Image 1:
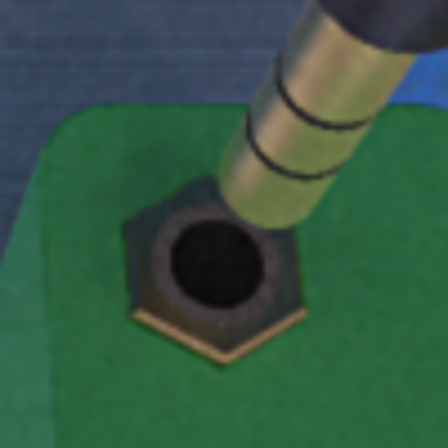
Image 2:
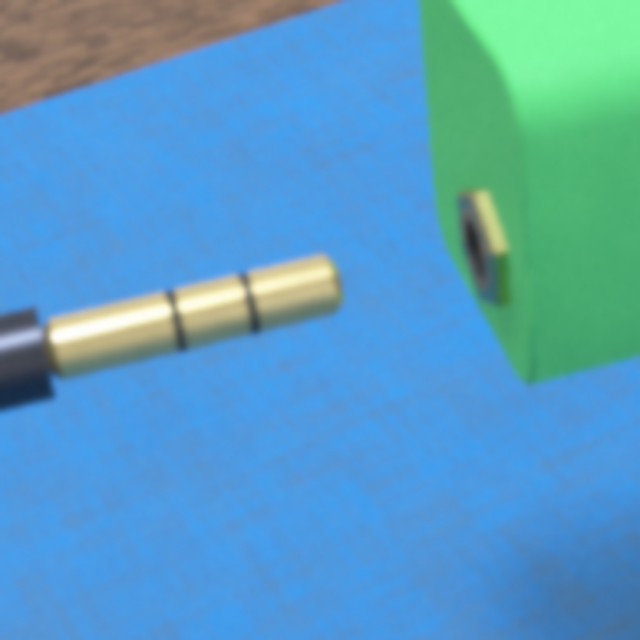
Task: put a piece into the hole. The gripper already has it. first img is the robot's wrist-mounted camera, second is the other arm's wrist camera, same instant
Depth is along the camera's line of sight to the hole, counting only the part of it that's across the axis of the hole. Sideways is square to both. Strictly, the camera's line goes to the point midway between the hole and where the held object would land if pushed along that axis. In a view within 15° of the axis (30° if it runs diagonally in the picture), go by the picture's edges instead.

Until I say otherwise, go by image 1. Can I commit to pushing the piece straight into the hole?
Yes. It's lined up and straight, so guide it straight in.
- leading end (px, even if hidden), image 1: [265, 185]
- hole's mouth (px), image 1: [216, 263]
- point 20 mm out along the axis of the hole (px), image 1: [284, 154]
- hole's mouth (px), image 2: [475, 249]
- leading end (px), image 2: [338, 282]
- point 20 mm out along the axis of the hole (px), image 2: [288, 293]
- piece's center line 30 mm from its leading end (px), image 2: [46, 352]
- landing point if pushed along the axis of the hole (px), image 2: [475, 249]
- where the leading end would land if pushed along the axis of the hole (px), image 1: [216, 263]
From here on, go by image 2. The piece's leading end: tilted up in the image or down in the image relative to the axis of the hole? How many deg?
0.0°
